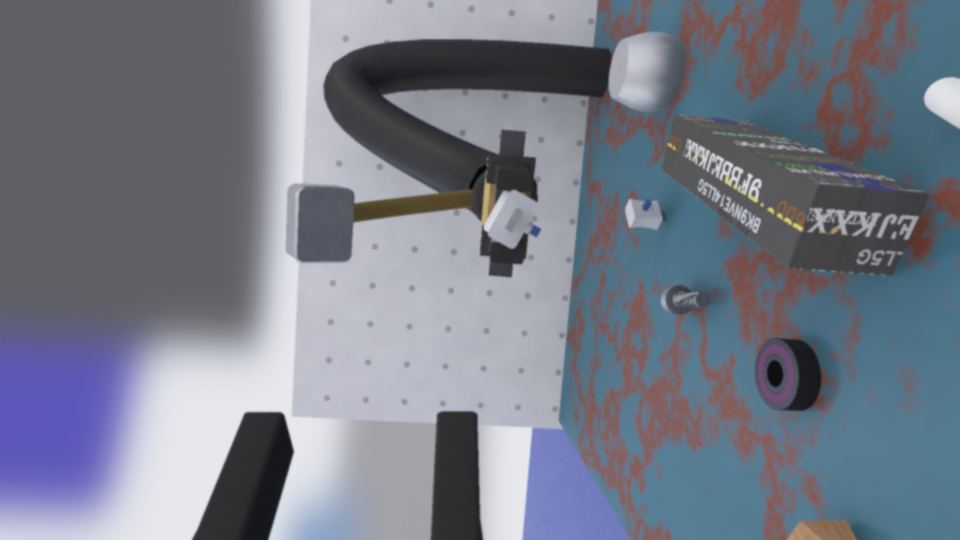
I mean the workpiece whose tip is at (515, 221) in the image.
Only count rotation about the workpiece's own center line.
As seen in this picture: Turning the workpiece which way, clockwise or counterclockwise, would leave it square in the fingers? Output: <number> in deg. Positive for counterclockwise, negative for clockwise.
24
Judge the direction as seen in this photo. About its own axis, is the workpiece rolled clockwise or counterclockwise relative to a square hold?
Clockwise
